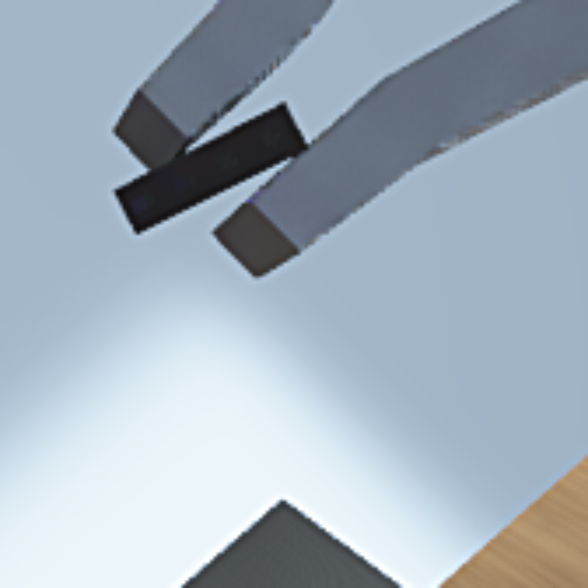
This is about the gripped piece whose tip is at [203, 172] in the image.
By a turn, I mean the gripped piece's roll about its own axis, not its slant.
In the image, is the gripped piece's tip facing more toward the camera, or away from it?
toward
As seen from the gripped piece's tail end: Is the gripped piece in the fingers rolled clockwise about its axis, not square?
no
